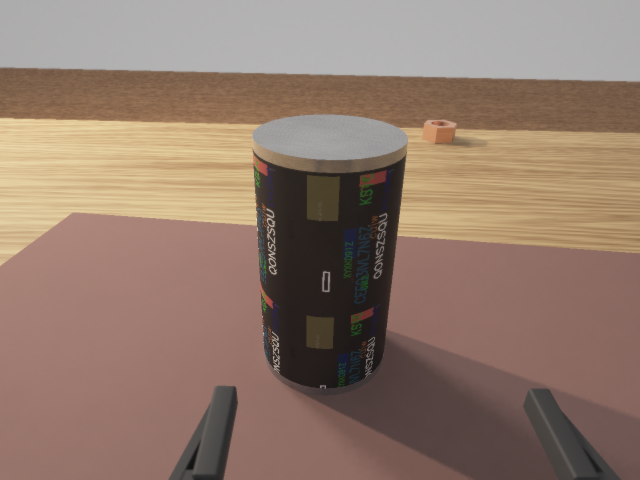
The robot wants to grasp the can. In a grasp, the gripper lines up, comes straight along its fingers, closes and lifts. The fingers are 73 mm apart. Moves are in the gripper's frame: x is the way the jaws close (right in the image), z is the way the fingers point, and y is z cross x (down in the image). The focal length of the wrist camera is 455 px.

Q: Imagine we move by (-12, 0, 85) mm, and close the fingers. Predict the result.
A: It slips out as the fingers close.

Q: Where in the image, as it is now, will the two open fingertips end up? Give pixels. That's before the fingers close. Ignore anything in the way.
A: (239, 233) and (415, 235)

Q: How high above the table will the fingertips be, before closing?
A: 87 mm
